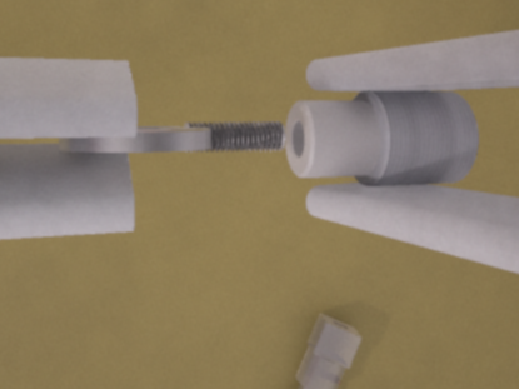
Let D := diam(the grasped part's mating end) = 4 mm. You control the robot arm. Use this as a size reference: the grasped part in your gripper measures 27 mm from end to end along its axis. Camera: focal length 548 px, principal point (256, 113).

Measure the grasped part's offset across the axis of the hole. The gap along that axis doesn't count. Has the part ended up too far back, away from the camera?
No
